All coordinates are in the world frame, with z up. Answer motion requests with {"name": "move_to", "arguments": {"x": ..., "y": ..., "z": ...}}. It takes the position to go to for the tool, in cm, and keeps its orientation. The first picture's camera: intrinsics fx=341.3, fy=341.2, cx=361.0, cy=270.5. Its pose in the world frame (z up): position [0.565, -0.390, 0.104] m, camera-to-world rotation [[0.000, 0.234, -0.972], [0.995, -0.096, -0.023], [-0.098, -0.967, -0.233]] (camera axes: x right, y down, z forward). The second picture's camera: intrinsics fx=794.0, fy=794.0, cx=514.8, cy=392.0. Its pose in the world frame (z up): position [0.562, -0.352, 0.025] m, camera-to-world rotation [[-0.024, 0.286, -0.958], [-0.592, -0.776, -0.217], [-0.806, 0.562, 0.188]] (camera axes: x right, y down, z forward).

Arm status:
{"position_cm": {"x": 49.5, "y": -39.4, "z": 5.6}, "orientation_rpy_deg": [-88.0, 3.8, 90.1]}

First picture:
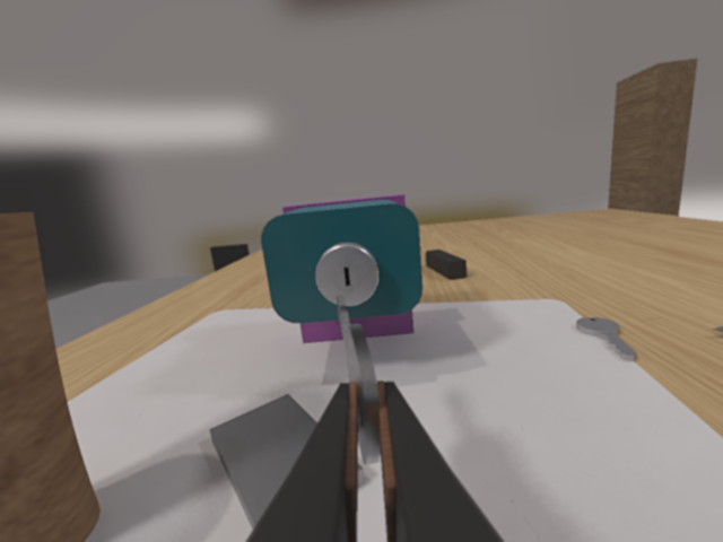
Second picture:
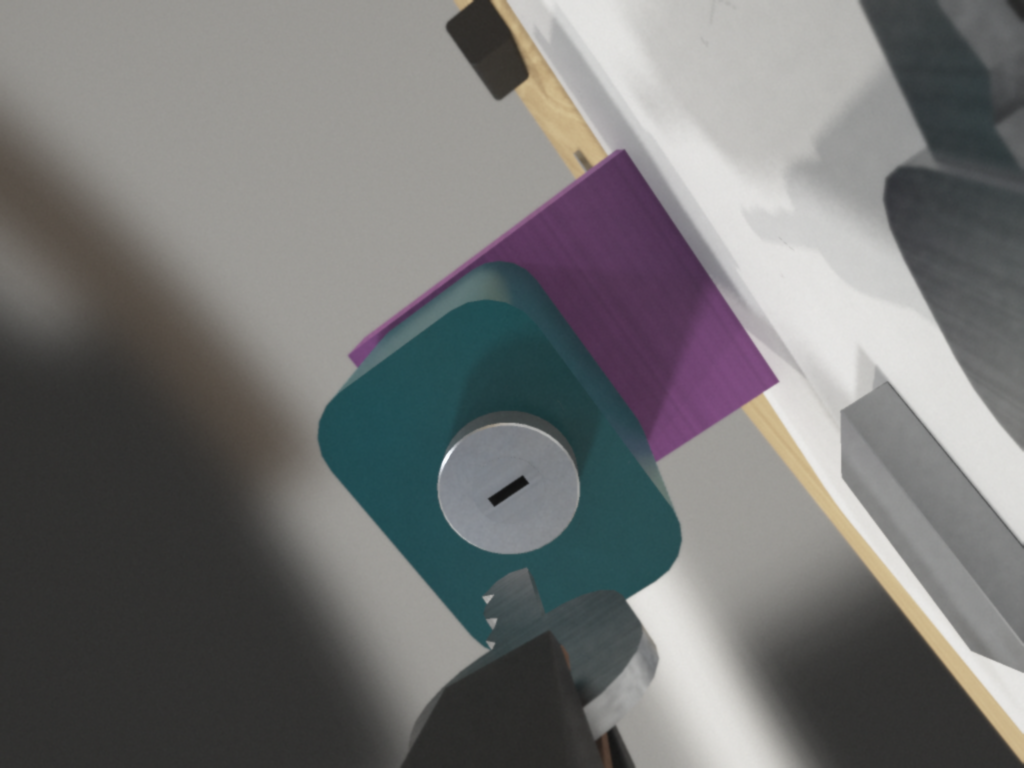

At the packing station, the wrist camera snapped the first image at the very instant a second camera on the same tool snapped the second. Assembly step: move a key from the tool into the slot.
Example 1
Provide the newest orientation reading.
[-88.0, 3.8, 90.1]
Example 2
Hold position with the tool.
{"name": "move_to", "arguments": {"x": 49.5, "y": -39.4, "z": 5.6}}
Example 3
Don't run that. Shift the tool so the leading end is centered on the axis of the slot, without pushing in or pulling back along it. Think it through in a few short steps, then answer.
Now at {"x": 49.5, "y": -39.4, "z": 5.6}
Move by {"x": 0.0, "y": 0.1, "z": 0.0}
x: 49.5 + 0.0 = 49.5
y: -39.4 + 0.1 = -39.3
z: 5.6 + 0.0 = 5.6
=> {"name": "move_to", "arguments": {"x": 49.5, "y": -39.3, "z": 5.6}}
